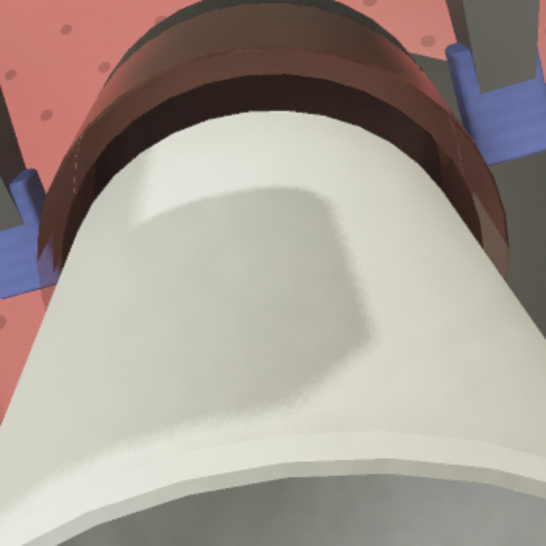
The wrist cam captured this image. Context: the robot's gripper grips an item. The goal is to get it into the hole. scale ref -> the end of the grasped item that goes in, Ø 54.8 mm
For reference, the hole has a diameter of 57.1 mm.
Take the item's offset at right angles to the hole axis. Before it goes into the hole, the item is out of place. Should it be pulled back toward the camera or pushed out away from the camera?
Pulled back

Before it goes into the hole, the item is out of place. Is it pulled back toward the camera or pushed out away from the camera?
Pushed out

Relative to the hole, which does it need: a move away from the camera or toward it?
toward

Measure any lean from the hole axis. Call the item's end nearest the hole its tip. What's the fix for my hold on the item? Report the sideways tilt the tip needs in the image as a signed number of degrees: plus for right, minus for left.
2°

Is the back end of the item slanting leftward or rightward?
It slants rightward.

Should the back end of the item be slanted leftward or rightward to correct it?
It should be slanted leftward.
